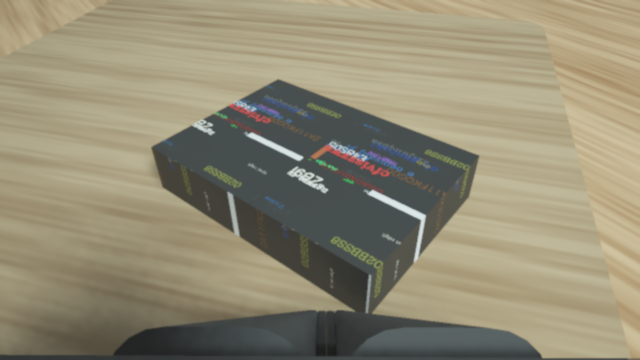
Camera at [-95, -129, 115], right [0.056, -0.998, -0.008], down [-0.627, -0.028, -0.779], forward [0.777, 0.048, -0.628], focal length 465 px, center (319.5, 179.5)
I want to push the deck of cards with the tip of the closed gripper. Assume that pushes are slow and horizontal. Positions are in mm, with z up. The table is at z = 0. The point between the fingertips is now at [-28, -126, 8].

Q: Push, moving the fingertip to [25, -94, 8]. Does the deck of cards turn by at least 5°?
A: Yes.

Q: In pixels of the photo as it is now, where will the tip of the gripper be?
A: [241, 200]

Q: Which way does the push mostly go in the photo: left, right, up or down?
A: up
